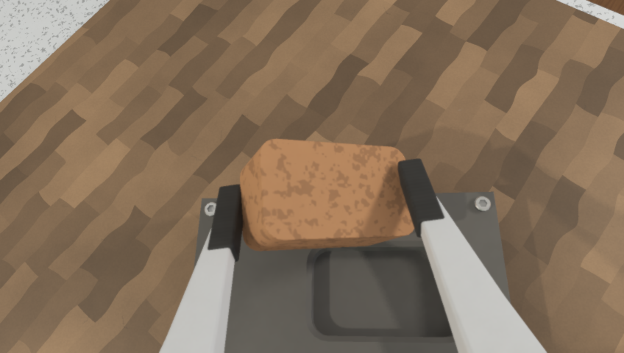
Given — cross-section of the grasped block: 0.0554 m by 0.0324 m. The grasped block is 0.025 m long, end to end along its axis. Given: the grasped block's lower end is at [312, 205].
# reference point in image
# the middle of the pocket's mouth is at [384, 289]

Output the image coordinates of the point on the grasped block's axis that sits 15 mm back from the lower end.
[329, 196]
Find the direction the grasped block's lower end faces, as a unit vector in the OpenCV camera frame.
[-0.40, 0.29, 0.87]
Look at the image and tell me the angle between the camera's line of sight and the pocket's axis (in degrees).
7
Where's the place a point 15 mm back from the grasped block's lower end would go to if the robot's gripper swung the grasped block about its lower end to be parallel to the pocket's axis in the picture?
[307, 193]
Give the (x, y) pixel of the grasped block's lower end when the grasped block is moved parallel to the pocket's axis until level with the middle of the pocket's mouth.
[316, 217]
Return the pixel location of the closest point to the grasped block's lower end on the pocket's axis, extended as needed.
[386, 284]
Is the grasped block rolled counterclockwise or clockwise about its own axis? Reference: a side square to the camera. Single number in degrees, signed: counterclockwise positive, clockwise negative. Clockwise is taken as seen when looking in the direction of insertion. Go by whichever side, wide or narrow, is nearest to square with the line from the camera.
-27
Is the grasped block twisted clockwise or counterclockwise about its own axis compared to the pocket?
Counterclockwise
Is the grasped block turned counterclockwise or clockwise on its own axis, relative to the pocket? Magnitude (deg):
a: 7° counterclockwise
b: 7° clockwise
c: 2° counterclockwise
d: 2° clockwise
a
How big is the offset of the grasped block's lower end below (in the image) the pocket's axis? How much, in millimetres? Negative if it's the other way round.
-29.6
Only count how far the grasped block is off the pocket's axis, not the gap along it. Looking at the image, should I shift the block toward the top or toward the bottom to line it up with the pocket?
Shift it toward the bottom of the image.
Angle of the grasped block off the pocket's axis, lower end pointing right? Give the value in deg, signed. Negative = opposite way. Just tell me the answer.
-30
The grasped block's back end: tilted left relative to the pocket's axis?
No
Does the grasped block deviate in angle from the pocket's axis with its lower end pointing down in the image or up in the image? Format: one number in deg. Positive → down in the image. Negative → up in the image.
-3
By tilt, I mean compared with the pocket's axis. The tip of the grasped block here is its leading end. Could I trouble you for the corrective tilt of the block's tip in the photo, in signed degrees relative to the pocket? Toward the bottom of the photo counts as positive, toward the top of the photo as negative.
+3°
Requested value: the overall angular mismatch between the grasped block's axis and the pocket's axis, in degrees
30
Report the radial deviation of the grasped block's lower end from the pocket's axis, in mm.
39.5
